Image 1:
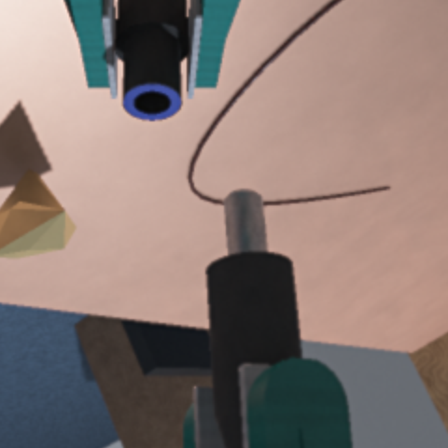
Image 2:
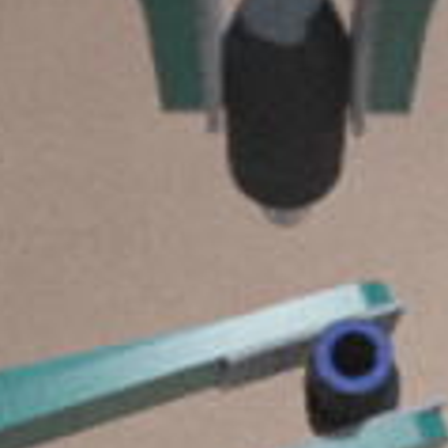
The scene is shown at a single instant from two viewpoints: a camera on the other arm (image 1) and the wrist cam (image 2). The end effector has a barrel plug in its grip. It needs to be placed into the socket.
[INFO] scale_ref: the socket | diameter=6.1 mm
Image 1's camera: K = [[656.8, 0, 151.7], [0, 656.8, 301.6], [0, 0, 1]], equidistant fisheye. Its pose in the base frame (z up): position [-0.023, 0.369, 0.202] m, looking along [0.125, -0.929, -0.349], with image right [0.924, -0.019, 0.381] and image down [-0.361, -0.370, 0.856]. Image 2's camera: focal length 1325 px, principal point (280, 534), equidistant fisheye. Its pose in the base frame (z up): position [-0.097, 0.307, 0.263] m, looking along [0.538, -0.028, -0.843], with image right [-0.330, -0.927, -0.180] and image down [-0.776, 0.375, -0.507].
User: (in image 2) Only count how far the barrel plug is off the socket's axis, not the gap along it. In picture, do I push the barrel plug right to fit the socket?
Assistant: Yes
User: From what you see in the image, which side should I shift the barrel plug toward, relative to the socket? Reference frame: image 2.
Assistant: The right
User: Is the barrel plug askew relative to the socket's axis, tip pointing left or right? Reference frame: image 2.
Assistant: Left
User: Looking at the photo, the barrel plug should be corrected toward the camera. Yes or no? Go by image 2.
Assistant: Yes
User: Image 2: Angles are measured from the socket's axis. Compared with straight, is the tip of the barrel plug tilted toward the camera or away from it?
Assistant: The tip is tilted 2.8° toward the camera.
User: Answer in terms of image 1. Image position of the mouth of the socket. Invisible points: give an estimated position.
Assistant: (152, 102)
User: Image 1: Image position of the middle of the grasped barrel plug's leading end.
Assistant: (242, 195)
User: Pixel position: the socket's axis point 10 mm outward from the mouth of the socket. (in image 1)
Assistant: (152, 154)
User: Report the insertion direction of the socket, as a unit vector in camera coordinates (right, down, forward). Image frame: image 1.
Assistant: [0.00, -0.93, 0.37]
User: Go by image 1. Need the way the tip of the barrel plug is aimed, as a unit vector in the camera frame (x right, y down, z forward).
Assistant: [-0.03, -0.95, 0.32]
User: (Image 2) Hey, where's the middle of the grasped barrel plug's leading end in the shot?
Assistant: (285, 208)
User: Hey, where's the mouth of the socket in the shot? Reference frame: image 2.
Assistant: (353, 354)
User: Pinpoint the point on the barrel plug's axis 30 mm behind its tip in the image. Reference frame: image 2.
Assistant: (286, 54)
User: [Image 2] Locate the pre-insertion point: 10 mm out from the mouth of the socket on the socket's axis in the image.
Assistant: (354, 327)
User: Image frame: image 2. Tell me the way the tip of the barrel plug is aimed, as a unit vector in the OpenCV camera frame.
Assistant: [0.00, 0.22, 0.98]
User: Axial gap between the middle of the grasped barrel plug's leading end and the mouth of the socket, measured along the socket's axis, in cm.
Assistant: 1.89 cm
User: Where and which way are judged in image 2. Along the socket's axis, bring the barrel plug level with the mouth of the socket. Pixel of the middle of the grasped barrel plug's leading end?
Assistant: (290, 271)
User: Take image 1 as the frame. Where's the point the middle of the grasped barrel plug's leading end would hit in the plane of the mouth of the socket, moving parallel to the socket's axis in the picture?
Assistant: (233, 91)
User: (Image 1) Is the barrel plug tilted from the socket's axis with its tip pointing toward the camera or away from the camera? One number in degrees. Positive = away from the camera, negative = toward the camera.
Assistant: -3.3
